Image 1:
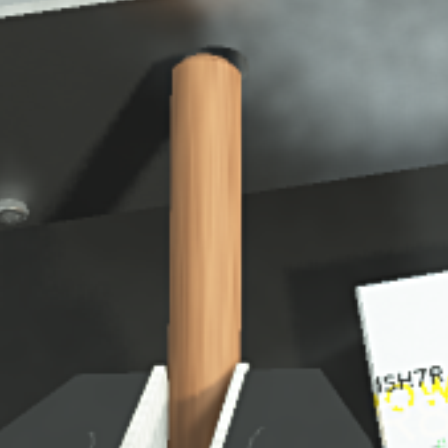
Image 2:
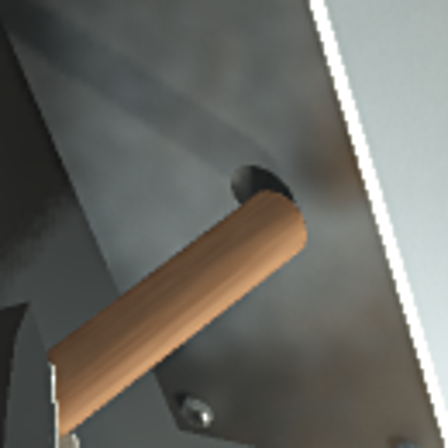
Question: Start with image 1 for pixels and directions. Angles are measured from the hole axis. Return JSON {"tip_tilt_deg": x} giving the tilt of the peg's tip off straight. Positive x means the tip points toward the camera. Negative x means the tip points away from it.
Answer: {"tip_tilt_deg": 11}

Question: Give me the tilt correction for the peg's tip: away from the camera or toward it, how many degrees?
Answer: Away from the camera, 11°

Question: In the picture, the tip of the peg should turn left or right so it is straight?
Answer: left

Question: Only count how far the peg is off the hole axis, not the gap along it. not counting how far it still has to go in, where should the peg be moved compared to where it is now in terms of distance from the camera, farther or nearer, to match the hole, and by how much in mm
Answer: farther, 5 mm

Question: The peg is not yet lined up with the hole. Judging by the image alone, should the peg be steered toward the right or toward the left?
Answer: Toward the right
